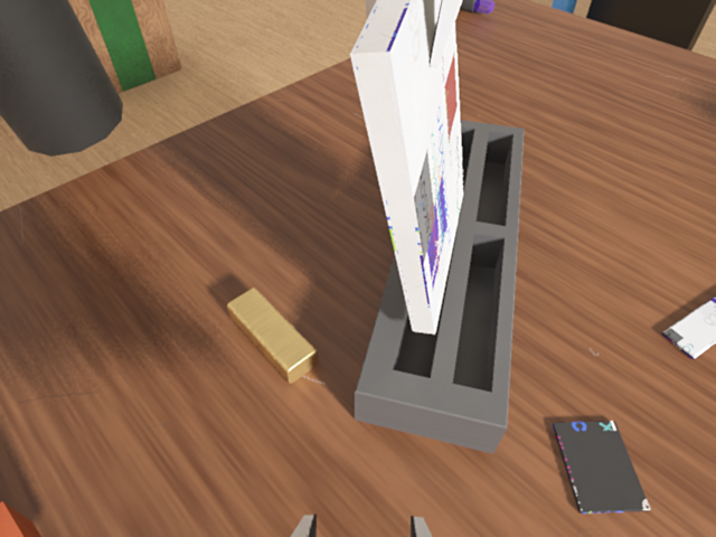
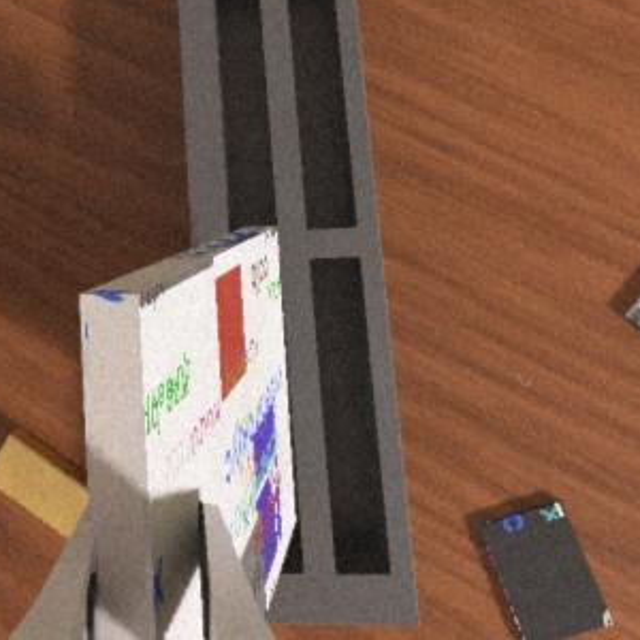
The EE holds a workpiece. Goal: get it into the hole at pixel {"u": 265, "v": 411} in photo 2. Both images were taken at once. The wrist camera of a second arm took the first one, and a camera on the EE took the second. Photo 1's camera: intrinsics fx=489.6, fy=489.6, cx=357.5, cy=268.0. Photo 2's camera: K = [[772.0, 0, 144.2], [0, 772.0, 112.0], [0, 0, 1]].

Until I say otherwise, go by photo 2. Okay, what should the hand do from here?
Swing the workpiece's back end 10° to the right and 7° toward the top of the picture, pivoting on its leading end. Shift the workpiece 12.1 mm toward the bottom of the picture. Then guide it straight in.
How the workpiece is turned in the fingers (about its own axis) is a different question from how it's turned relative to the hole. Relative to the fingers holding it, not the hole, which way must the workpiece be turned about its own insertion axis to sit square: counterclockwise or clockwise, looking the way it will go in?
Clockwise
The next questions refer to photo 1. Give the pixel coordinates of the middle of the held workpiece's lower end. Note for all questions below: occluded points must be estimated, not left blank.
(440, 254)
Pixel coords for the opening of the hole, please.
(428, 291)
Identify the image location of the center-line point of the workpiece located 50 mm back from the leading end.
(430, 162)
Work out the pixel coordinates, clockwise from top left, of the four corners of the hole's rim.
(427, 224), (457, 229), (430, 378), (392, 369)
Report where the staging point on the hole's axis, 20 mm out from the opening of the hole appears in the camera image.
(434, 258)
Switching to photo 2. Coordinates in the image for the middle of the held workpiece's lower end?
(269, 370)
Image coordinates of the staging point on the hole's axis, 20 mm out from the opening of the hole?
(265, 426)
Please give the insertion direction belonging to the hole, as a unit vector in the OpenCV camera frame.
[0.15, 0.19, 0.97]
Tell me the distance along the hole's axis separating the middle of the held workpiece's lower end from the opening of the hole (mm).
10.4 mm
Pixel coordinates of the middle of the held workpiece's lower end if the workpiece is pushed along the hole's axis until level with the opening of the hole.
(269, 365)
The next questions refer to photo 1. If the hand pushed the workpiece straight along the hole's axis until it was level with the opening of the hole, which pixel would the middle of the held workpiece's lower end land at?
(437, 271)
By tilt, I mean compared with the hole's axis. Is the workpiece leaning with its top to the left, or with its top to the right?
Top to the left
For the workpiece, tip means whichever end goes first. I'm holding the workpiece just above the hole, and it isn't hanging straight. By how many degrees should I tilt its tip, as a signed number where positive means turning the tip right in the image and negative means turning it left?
-10°
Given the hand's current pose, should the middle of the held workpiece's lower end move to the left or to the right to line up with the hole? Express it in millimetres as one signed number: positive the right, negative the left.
-2.1
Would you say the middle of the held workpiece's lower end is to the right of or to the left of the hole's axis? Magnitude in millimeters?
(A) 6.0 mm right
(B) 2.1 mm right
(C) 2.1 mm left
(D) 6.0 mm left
B
